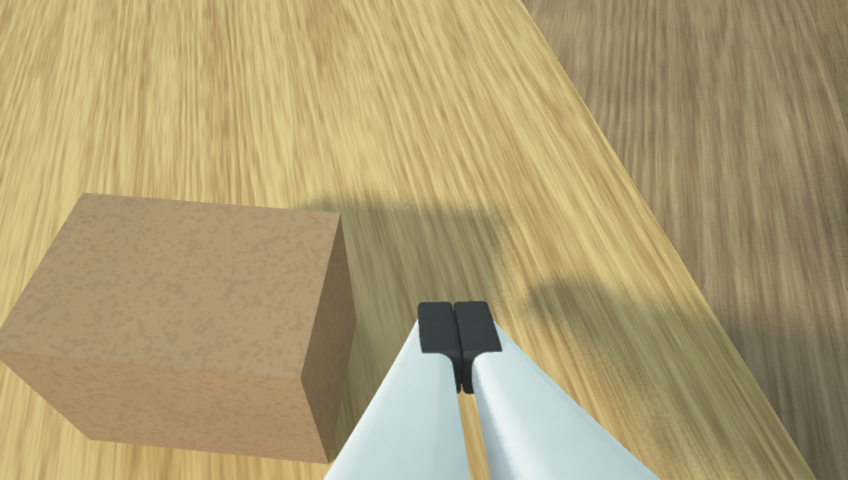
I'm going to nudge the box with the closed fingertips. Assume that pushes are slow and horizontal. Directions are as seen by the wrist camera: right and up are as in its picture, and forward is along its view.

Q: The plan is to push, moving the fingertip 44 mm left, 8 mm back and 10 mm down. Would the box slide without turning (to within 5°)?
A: No.

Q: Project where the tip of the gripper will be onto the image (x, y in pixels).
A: (267, 365)

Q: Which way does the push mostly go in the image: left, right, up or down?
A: left

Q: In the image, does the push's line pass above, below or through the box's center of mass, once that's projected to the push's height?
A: Below it

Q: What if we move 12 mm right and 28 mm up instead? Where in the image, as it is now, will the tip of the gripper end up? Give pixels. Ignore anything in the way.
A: (501, 207)
